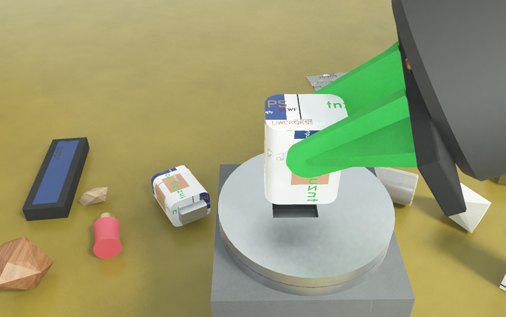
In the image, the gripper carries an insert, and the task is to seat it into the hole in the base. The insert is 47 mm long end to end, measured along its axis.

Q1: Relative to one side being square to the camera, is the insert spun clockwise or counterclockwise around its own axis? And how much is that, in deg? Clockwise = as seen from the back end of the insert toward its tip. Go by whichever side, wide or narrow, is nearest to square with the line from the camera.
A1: 8 degrees counterclockwise
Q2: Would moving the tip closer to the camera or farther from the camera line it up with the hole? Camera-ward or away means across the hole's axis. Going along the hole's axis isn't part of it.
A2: Farther
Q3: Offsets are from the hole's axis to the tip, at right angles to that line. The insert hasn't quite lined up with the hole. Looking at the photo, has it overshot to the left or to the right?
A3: It has overshot to the right.
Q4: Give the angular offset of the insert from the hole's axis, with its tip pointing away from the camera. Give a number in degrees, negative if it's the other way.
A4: 0
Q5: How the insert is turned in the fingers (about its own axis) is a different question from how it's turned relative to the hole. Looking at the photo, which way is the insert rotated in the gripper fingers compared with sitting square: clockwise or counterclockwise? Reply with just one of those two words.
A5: counterclockwise
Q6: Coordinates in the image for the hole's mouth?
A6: (294, 208)
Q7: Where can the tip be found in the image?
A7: (298, 195)
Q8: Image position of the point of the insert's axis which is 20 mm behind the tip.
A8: (301, 162)
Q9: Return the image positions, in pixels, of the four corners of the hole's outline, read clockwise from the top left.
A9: (272, 200), (315, 199), (318, 217), (273, 217)
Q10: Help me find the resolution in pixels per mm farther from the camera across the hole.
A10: 1.6
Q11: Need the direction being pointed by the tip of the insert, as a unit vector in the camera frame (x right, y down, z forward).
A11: [0.01, 0.75, 0.66]
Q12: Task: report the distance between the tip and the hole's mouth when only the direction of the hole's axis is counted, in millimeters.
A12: 12
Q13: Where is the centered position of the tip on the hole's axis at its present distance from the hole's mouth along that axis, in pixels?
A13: (296, 191)
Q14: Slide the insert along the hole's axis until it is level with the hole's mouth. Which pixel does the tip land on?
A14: (297, 212)
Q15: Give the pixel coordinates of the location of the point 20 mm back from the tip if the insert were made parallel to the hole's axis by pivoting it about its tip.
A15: (301, 162)
